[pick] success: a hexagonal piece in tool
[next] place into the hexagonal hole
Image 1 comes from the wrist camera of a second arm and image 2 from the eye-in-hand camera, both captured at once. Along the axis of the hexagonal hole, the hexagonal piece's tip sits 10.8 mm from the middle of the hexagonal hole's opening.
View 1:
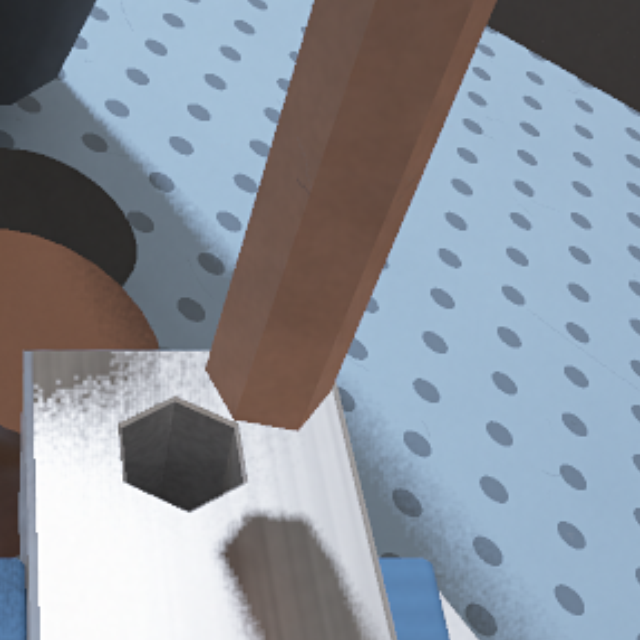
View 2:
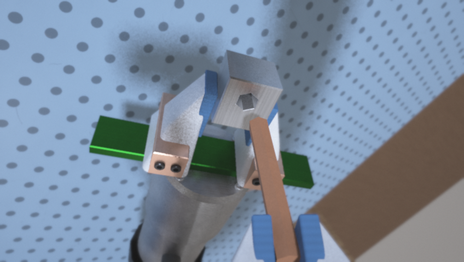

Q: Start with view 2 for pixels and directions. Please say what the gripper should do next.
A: Swing the hexagonal piece's rear end 4° towards the camera, pivoting on its tip. Twist it 20° clockwise, as seen from its rear end. Move the hexagonal piece 2.8 mm left and 3.9 mm towards the camera. Then slide it straight in.
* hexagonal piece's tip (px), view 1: (267, 380)
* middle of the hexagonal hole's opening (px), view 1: (181, 452)
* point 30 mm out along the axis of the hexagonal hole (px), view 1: (235, 139)
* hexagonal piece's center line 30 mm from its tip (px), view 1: (395, 25)
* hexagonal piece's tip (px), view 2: (257, 123)
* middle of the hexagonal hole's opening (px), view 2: (247, 102)
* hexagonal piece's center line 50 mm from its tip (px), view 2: (283, 238)
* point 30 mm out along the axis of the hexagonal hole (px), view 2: (255, 152)
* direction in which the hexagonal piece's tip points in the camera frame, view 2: [-0.10, -0.72, 0.68]
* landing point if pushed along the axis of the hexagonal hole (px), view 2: (254, 107)
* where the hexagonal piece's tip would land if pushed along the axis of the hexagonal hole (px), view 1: (245, 475)
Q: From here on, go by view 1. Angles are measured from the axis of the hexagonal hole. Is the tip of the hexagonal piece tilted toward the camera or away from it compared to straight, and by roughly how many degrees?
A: Away from the camera, 2°
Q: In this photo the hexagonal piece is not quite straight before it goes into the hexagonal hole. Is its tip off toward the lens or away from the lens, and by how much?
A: Away from the lens, 2°
